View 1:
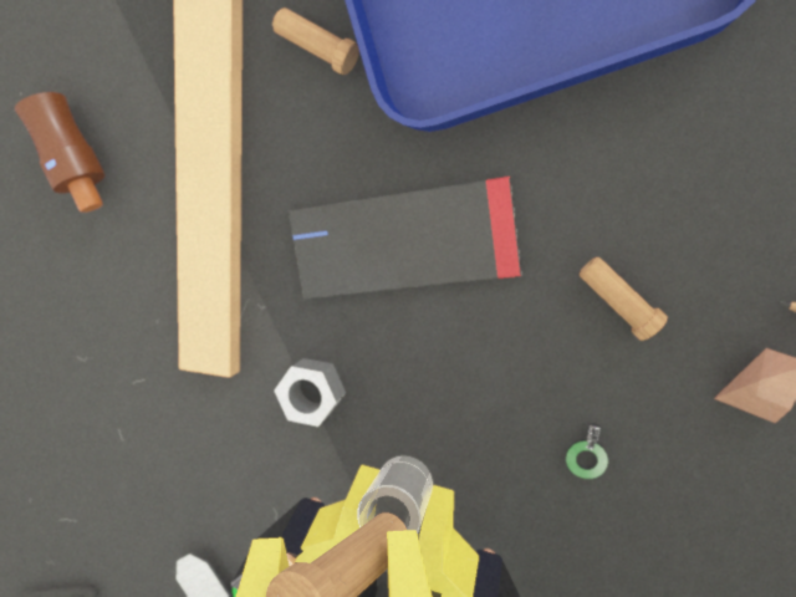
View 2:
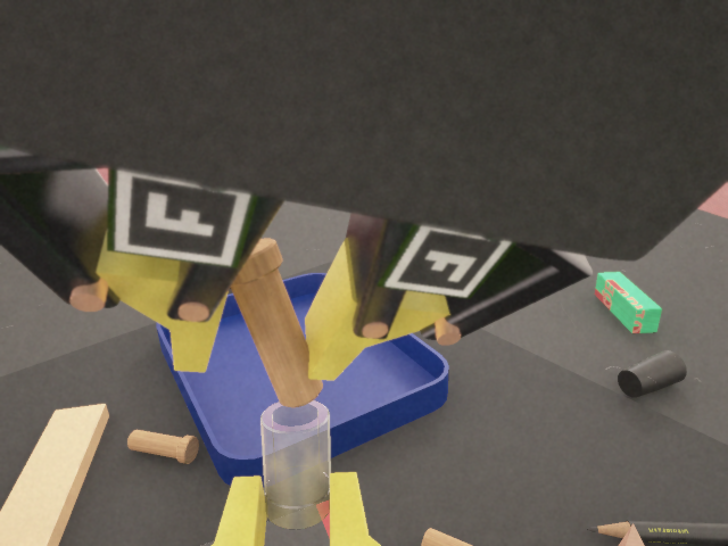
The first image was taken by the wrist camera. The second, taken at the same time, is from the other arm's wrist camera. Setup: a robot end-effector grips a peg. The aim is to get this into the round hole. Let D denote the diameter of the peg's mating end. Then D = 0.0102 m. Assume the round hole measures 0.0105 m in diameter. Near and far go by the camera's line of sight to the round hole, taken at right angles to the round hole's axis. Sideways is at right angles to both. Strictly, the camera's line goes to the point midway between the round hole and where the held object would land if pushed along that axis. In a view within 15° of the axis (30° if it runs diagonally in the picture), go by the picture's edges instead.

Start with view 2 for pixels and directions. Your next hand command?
Tilt the peg's rear end 18° right and 3° away from the camera, pivoting on its leading end. Move the peg 1.8 mm left and 1.3 mm away from the camera. Then slide it straight in.
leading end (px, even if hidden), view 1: (391, 533)
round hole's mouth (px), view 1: (388, 517)
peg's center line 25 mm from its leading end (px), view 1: (327, 584)
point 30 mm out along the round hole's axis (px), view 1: (357, 581)
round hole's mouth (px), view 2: (295, 414)
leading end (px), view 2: (302, 395)
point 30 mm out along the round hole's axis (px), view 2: (290, 286)
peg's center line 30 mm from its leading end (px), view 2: (253, 274)
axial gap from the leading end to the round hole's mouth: 5.1 mm
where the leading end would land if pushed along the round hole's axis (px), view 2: (303, 416)
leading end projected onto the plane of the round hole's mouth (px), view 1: (395, 524)
